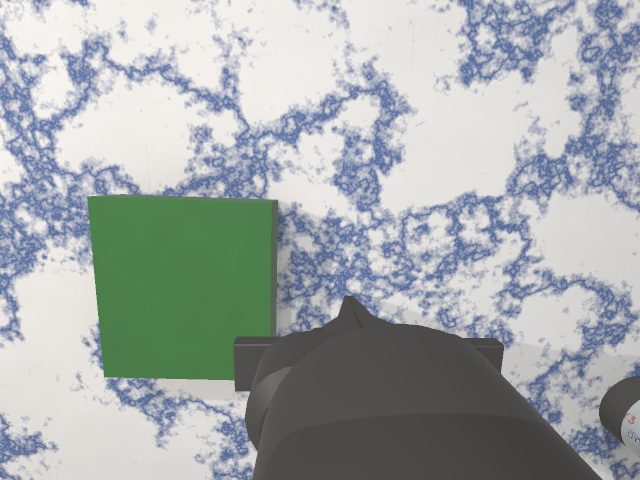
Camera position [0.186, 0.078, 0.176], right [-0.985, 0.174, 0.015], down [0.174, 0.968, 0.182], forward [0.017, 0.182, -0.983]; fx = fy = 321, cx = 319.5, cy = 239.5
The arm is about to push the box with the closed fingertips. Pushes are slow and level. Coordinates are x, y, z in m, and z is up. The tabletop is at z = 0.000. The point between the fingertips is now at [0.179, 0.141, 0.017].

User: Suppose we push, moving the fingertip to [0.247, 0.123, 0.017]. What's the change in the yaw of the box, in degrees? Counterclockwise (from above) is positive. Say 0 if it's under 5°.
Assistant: 0

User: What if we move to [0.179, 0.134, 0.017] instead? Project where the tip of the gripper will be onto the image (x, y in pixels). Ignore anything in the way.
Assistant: [346, 285]
